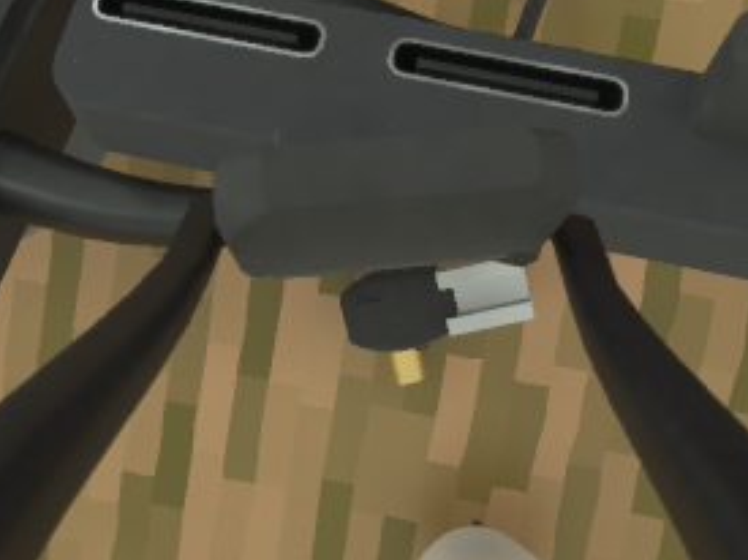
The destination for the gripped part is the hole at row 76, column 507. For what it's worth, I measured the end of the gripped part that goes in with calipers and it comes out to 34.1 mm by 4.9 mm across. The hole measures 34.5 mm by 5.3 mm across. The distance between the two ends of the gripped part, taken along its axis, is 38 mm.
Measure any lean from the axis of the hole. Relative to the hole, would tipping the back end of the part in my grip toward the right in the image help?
No
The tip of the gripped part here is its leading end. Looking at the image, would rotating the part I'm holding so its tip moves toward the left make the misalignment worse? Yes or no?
Yes
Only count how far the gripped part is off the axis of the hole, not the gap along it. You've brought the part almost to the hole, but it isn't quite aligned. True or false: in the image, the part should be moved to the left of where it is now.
False
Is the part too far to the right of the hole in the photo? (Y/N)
N
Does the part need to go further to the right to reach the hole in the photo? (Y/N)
Y
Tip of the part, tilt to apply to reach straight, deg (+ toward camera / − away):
7°
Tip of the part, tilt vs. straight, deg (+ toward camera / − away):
-7°
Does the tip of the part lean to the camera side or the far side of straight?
It leans to the far side, by 7°.
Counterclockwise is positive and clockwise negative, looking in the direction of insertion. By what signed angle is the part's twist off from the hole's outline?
+18°
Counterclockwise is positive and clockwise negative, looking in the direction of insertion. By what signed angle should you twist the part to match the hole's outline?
-18°
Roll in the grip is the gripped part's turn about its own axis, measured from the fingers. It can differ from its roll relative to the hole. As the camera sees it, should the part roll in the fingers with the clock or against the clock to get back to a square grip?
with the clock
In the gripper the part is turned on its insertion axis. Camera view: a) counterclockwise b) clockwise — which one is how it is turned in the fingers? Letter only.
a
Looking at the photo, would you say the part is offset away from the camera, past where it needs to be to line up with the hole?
No
